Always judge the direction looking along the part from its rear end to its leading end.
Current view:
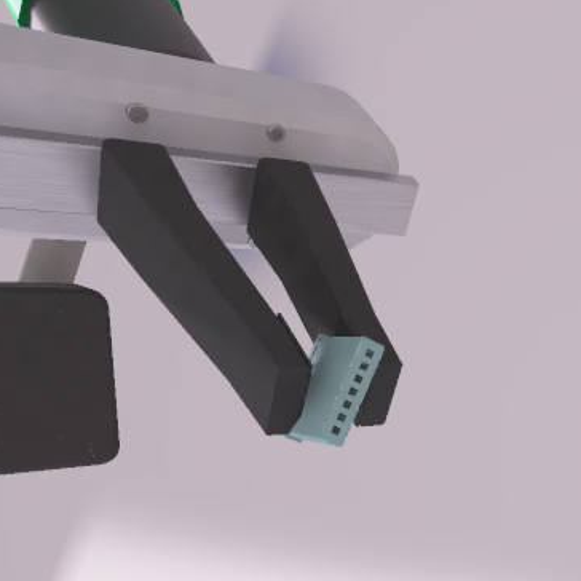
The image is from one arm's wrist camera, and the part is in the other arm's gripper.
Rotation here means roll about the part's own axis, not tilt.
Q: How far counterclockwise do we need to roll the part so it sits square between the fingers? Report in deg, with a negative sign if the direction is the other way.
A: -28
